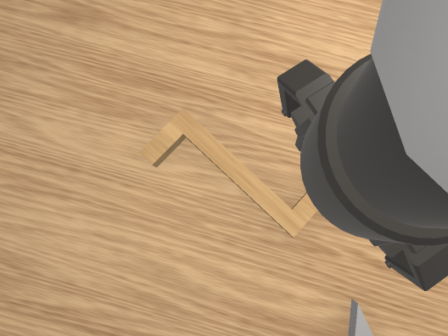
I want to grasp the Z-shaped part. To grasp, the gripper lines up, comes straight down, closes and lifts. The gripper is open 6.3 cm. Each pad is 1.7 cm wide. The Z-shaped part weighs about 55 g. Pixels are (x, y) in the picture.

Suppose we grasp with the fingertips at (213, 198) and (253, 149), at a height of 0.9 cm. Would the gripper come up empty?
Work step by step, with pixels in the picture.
Way in: clear.
The fingers overlap it by 1.1 cm from their tips.
Width at the pads: 1.9 cm
Once gripped, the pads press on it head-on.
Weight: about 55 g
Center of mass: (237, 172), 0.2 cm horizontally from the middle of where it's gripped
The pads can hold that.
Answer: No.
